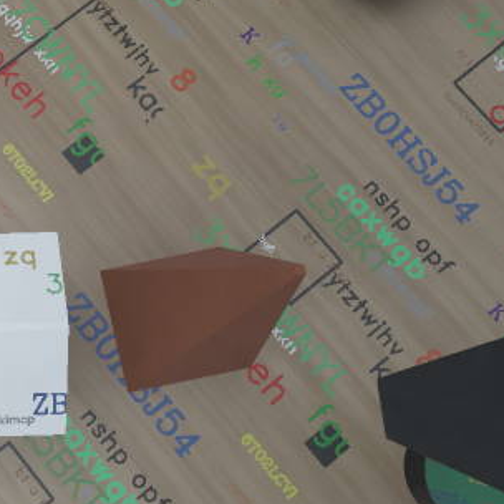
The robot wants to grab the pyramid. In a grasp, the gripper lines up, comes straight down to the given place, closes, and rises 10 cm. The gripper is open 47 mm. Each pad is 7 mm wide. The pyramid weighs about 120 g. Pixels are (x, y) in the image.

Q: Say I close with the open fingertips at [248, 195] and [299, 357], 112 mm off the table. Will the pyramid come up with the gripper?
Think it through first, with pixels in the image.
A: Way in: clear.
The fingers overlap it by 16 mm from their tips.
Width at the pads: 8 mm
Once gripped, the pads press on it about 10° from head-on.
Weight: about 120 g
Center of mass: [196, 310], 1 mm horizontally from the middle of where it's gripped
The pads can hold that.
Answer: Yes.
